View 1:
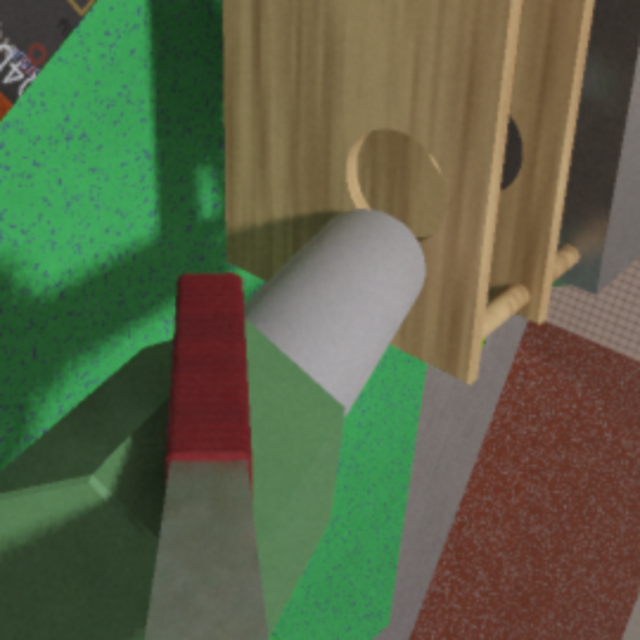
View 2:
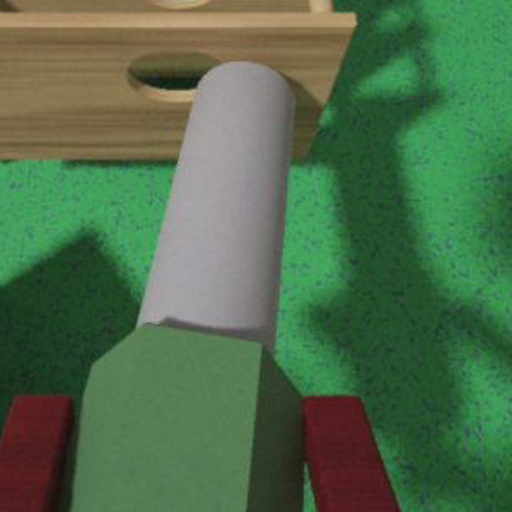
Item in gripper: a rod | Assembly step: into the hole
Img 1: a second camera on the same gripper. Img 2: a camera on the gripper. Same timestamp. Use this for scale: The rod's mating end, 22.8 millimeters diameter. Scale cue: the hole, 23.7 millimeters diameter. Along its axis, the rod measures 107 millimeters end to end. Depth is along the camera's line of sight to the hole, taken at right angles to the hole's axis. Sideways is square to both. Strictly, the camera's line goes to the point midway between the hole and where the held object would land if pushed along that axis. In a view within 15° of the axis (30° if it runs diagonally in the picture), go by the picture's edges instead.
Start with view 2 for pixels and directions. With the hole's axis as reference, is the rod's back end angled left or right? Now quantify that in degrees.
8.8 degrees left
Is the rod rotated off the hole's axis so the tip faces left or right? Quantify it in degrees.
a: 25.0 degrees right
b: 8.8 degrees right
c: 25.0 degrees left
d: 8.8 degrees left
b
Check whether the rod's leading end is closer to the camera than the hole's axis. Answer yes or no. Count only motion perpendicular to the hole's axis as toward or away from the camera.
no
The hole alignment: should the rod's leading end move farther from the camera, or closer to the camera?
closer
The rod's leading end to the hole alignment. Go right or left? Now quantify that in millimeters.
15.4 mm left
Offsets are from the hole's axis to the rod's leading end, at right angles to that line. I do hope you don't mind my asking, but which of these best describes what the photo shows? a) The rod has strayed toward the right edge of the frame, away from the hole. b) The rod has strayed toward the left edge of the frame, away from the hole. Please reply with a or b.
a
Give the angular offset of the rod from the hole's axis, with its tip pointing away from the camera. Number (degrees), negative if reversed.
21.2
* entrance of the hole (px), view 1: (394, 186)
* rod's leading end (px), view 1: (368, 263)
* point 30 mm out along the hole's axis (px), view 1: (294, 242)
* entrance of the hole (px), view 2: (177, 77)
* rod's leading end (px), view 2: (244, 101)
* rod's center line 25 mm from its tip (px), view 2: (231, 180)
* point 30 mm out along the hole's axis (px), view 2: (176, 199)
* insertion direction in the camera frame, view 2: [0.00, -0.89, 0.46]
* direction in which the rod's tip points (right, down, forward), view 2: [0.17, -0.66, 0.74]
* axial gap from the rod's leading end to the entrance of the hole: 5.8 mm
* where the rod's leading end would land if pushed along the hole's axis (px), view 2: (243, 79)
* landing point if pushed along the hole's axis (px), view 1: (385, 253)
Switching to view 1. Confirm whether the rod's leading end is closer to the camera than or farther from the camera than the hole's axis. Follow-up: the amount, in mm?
11.6 mm farther
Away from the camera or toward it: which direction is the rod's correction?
Toward the camera.
